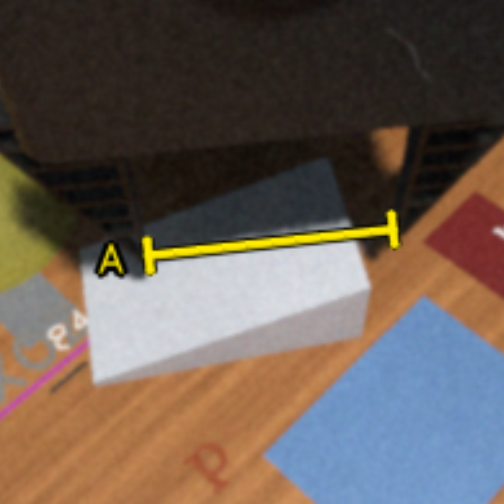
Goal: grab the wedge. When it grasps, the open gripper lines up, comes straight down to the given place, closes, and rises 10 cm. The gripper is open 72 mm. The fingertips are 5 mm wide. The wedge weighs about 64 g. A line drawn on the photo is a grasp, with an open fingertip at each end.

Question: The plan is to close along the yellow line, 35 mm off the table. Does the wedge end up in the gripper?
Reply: No.
